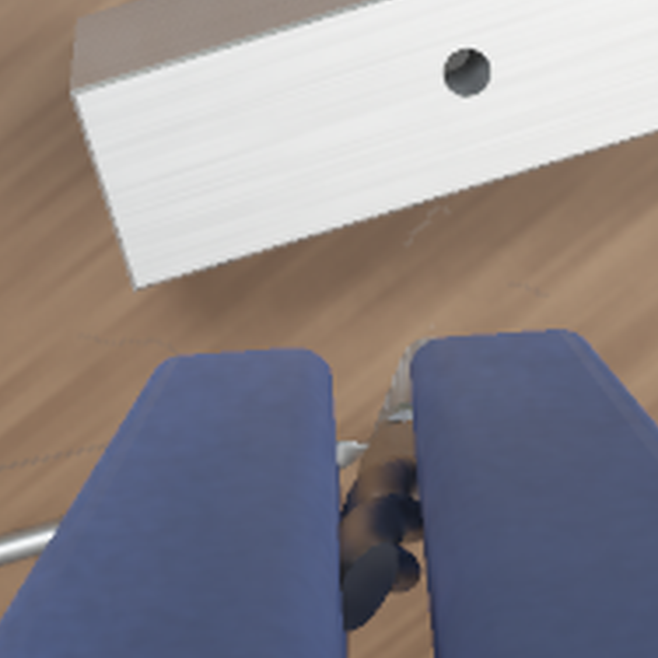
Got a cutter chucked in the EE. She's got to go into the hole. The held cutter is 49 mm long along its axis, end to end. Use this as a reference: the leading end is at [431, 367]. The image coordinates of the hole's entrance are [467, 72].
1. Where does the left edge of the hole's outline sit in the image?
[443, 72]
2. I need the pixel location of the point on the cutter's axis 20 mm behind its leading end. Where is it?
[412, 432]
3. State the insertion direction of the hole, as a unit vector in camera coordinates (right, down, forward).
[-0.05, -0.20, 0.98]
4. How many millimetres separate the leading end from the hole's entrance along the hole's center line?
Can't tell exactly when looking along the axis: about 70 to 91 mm. A side view would settle it.
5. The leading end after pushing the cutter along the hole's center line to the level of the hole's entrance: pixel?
[311, 94]
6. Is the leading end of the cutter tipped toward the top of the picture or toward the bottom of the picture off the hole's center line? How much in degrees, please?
8 deg down
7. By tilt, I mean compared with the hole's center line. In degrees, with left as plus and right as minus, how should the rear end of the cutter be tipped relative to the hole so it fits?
-9°
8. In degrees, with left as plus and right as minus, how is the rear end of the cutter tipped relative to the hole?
+9°
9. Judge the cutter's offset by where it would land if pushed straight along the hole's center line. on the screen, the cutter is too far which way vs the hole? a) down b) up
a
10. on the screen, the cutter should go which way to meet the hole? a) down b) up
b
